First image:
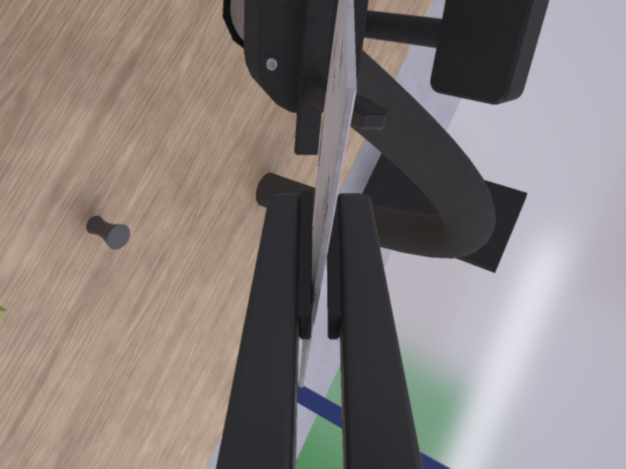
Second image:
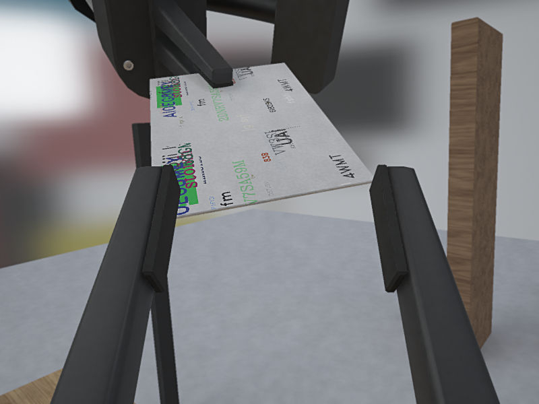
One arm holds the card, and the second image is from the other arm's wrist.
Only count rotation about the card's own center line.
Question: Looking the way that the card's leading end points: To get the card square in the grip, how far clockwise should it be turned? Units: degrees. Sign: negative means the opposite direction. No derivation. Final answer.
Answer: -7

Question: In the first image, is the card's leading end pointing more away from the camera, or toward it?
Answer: away

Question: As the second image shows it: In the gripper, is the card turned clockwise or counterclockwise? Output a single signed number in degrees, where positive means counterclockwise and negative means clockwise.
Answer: 7

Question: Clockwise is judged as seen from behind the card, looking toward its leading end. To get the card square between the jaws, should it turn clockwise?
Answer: no
